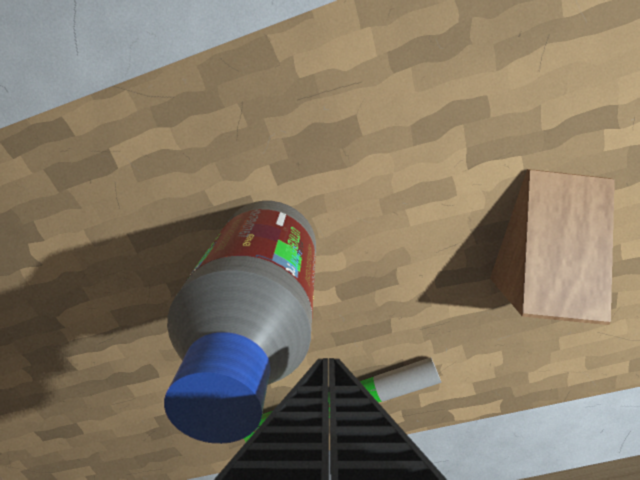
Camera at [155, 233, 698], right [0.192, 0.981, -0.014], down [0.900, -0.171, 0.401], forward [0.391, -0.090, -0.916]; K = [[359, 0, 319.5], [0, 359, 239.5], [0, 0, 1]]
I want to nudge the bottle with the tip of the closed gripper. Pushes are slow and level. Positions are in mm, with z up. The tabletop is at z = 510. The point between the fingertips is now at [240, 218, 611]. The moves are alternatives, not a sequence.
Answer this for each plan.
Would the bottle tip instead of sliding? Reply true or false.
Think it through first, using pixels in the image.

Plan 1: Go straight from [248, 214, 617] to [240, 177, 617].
Center of mass: [254, 288]
Path: [320, 413] to [201, 410]
The push is 107 mm up, and the edge of the base is 27 mm past the center of mass.
Tipping takes table friction over about 0.3, and most tables have more.
Answer: true

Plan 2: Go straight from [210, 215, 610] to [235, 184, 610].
Center of mass: [254, 288]
Path: [300, 301] to [220, 380]
The push is 100 mm up, and the edge of the base is 27 mm past the center of mass.
Tipping takes table friction over about 0.3, and most tables have more.
Answer: true
